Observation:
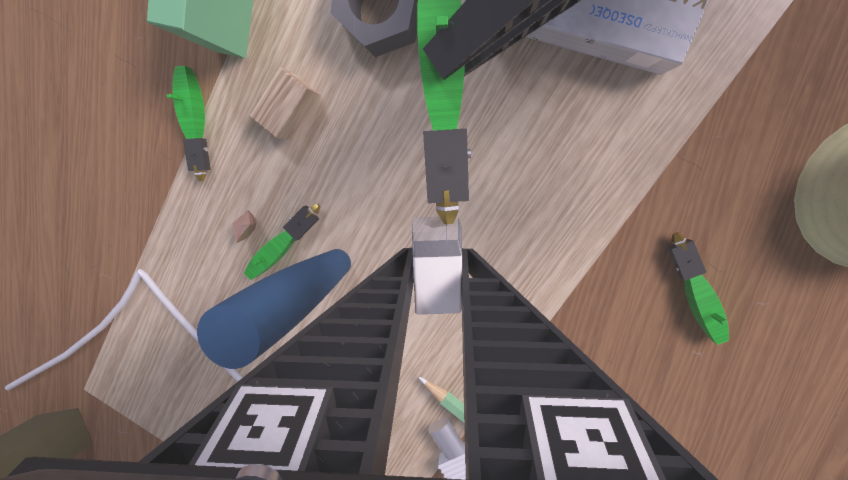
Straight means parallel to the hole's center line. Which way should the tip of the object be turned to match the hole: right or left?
Left
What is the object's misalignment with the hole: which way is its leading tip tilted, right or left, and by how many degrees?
Right, 2 degrees
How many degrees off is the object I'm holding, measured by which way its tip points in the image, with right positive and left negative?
2°
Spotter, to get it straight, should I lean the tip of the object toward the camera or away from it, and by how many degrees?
Away from the camera, 6°
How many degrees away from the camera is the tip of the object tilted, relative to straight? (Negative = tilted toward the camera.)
-6°
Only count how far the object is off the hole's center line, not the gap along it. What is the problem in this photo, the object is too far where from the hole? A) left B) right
B
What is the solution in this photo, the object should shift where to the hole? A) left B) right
A
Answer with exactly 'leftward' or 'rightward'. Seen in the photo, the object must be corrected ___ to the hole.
leftward
